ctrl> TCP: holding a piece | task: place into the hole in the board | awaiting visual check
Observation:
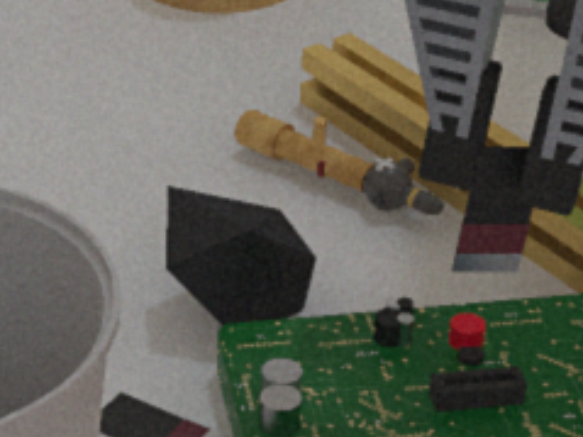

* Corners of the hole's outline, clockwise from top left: (442, 377), (512, 371), (515, 378), (444, 384)
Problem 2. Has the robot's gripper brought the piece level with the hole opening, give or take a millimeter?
No
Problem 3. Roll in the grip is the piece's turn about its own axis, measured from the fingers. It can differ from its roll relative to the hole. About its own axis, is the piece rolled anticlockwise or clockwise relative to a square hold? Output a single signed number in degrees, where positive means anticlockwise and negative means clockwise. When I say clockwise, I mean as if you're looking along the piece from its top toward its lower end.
29
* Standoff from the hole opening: 21.6 mm
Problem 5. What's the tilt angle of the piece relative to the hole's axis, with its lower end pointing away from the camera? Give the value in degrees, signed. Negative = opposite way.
-4
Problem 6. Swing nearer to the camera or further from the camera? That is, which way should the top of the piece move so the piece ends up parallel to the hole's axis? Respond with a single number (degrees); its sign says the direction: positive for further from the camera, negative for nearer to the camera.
-4
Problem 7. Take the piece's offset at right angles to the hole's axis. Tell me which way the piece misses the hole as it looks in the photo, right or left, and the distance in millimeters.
Left, 1.4 millimeters
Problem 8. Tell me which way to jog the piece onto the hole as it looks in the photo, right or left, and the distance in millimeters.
Right, 1.4 millimeters
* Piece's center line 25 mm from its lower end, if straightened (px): (499, 152)
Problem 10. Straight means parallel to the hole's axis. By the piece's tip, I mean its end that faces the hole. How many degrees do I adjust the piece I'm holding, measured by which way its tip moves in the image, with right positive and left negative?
5°
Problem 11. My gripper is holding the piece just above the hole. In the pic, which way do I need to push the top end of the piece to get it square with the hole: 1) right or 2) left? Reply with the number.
2
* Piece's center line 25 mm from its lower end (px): (513, 149)
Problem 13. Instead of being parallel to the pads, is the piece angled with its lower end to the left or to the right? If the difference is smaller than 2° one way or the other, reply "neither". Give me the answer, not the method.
neither
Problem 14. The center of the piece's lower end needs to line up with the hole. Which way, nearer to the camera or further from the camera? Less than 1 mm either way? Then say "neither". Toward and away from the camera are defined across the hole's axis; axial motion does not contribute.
Nearer
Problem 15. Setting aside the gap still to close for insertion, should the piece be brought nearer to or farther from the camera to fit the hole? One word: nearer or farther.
nearer
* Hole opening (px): (478, 377)
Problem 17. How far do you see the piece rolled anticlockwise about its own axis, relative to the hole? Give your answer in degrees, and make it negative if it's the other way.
1
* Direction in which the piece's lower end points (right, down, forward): [-0.08, 0.81, 0.58]
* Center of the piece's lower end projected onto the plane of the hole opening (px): (472, 364)
